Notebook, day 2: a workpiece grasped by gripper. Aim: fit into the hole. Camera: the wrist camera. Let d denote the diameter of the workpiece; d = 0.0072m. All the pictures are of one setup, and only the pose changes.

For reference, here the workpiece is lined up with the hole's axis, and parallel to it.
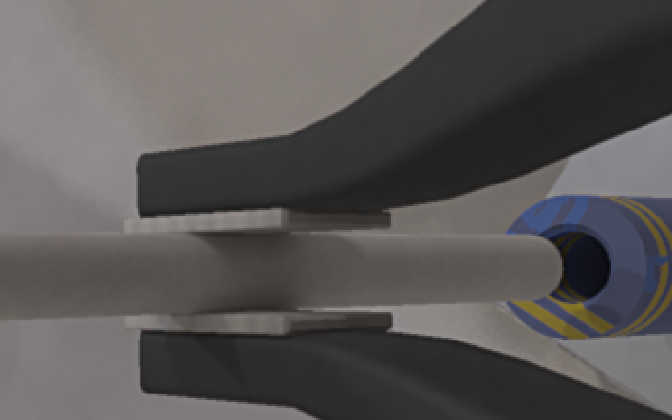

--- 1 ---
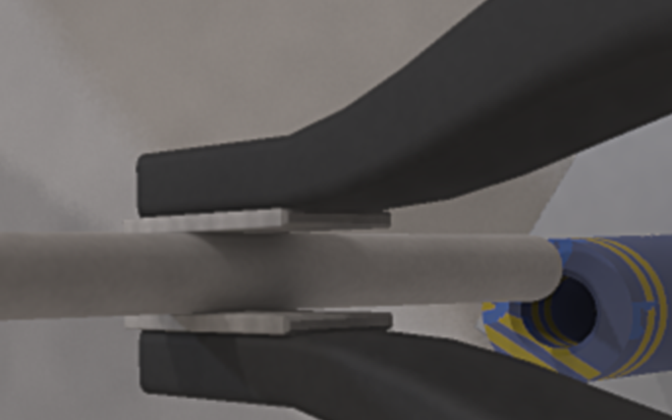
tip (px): [528, 267]

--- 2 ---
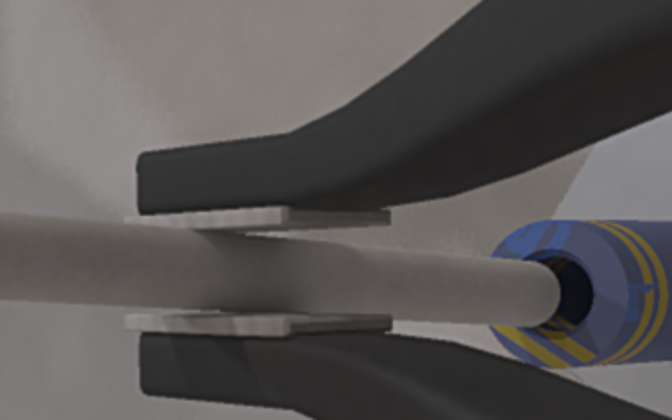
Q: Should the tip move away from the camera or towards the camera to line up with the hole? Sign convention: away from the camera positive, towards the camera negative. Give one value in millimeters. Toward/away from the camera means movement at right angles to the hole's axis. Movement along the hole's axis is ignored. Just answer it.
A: -2
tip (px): [526, 294]

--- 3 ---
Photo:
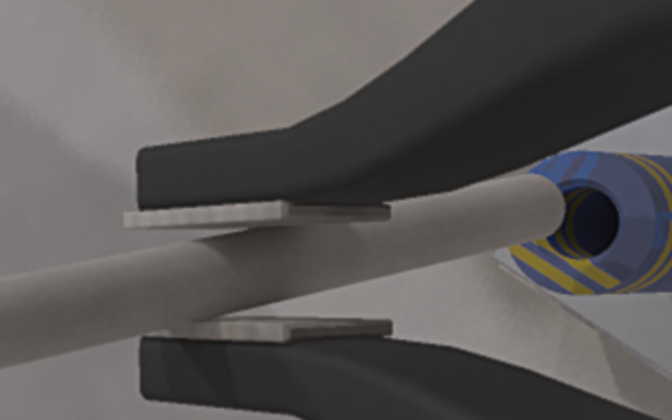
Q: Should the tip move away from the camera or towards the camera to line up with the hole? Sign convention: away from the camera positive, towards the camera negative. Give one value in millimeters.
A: 0
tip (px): [530, 207]

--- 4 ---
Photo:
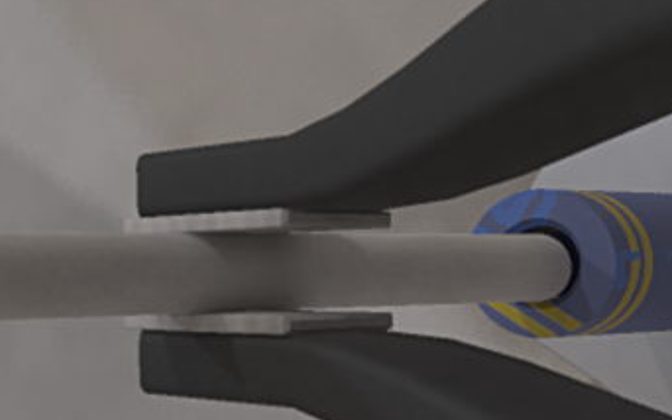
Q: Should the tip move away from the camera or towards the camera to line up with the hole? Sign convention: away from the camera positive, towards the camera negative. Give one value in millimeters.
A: 0
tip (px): [536, 267]

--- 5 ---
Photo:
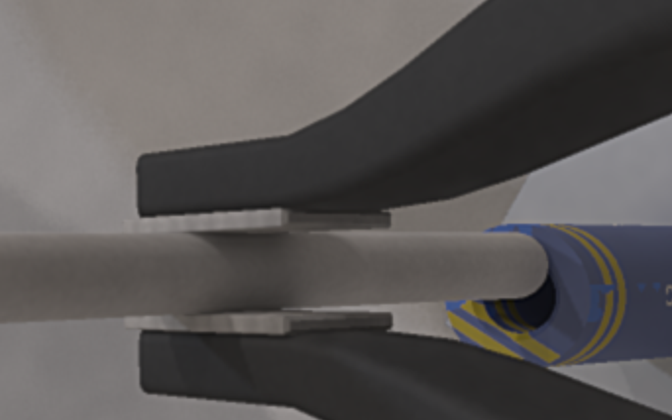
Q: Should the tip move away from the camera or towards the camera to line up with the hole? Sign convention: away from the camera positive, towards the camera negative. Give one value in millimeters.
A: 1
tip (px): [513, 265]

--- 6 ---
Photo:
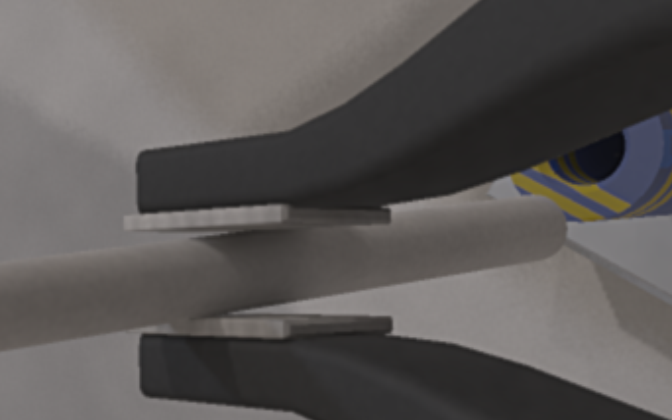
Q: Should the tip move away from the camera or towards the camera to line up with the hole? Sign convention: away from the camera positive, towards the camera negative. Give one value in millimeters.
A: -2
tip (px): [533, 227]

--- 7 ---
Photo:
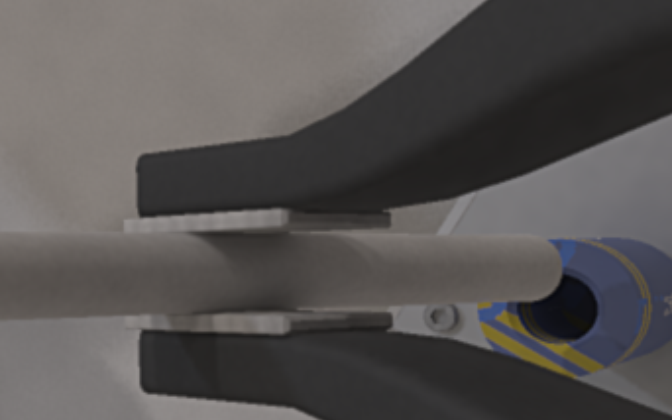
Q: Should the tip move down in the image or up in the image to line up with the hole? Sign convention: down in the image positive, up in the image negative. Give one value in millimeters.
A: 5
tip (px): [528, 267]
